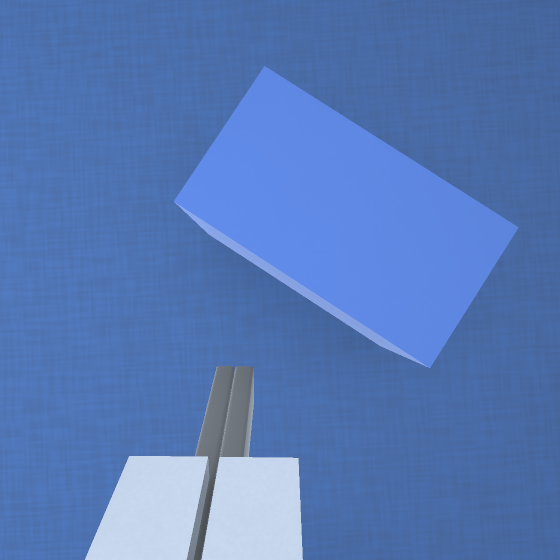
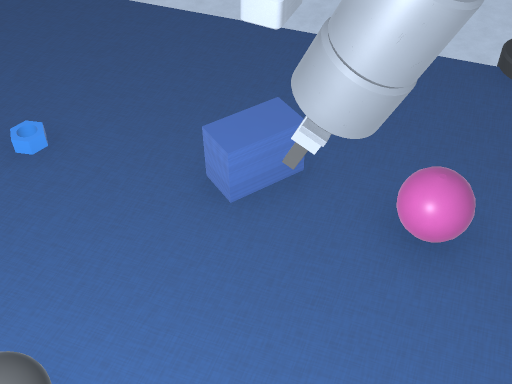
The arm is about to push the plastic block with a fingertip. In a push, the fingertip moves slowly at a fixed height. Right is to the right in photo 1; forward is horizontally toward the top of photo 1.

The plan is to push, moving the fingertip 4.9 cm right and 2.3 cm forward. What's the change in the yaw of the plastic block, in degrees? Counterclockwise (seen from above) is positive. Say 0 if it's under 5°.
22

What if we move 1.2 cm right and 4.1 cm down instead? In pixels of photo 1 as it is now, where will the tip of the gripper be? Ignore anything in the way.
(279, 363)

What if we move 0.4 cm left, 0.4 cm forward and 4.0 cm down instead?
(236, 352)

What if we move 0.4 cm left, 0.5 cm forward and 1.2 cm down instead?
(225, 361)

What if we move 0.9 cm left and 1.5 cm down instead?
(210, 374)

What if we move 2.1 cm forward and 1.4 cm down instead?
(240, 309)

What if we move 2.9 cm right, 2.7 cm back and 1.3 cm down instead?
(334, 464)
